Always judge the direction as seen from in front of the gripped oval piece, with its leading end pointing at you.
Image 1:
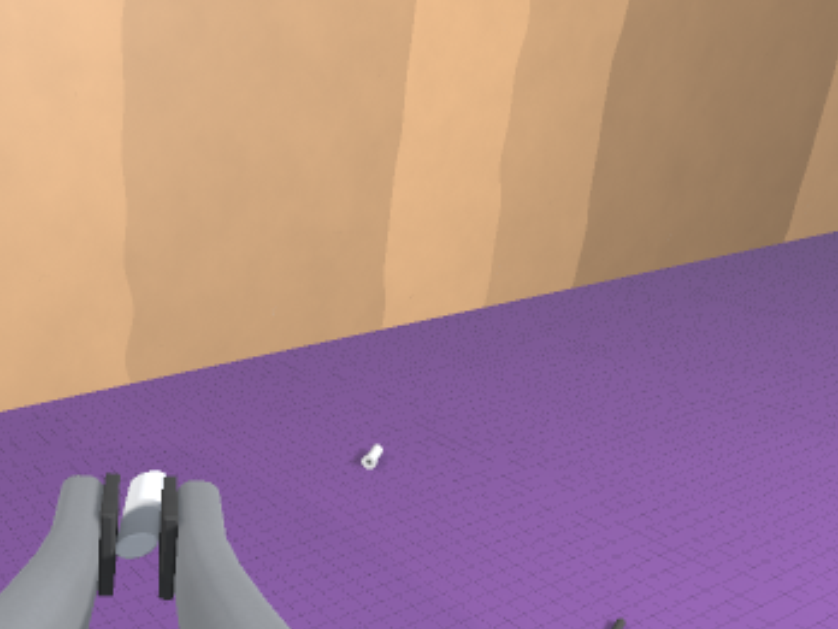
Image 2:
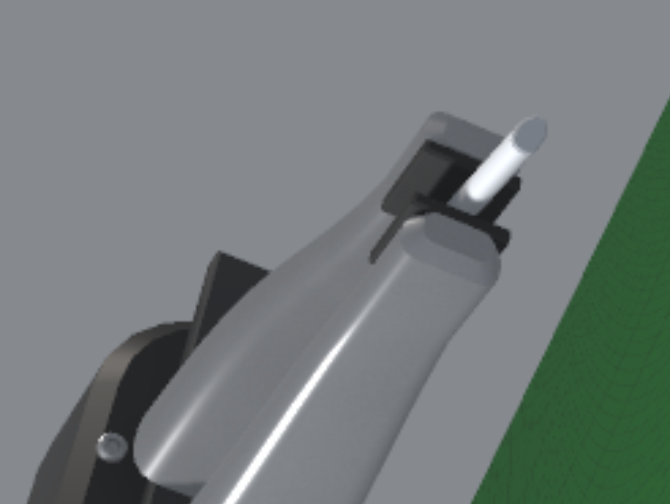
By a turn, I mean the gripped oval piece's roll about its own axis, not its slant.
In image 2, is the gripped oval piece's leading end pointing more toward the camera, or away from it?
Toward

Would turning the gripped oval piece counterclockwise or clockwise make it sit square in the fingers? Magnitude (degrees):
Counterclockwise, 24°
